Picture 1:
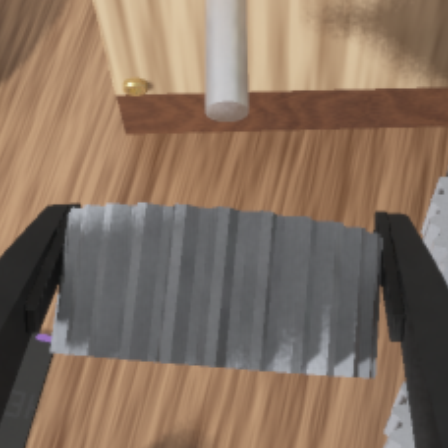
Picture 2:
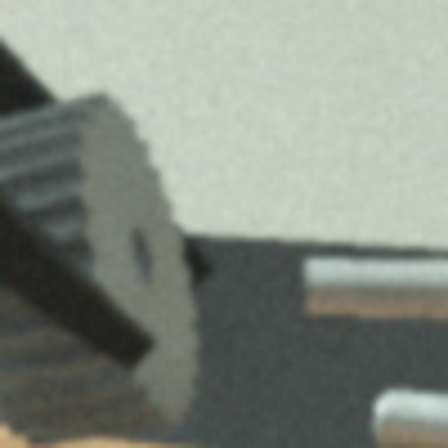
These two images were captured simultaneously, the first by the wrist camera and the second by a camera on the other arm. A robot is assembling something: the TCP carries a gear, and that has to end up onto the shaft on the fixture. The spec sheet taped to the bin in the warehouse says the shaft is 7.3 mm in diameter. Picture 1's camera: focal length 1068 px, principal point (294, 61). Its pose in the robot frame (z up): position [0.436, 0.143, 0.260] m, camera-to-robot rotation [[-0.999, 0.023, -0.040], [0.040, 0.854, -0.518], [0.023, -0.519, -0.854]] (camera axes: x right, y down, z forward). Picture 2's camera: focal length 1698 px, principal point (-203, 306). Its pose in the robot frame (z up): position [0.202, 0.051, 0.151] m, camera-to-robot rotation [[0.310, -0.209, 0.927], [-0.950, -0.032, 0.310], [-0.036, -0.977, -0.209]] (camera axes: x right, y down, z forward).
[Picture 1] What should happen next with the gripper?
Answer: Tilt the gear's back end 6 degrees to the right and 16 degrees nearer to the camera, pivoting on its leading end. Move the gear 3.7 mm further from the camera. Then slide it straight on.
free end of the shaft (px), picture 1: (227, 111)
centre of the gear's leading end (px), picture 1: (226, 227)
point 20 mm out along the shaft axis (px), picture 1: (228, 223)
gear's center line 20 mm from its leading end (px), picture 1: (214, 362)
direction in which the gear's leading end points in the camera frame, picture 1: [0.08, -0.96, 0.27]
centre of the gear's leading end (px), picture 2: (142, 256)
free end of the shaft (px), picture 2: (306, 286)
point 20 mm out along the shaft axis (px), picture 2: (158, 282)
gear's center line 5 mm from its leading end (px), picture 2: (109, 264)
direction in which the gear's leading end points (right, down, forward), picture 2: [0.86, -0.21, -0.46]
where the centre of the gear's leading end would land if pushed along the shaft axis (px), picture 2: (307, 259)
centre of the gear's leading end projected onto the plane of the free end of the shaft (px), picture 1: (225, 101)
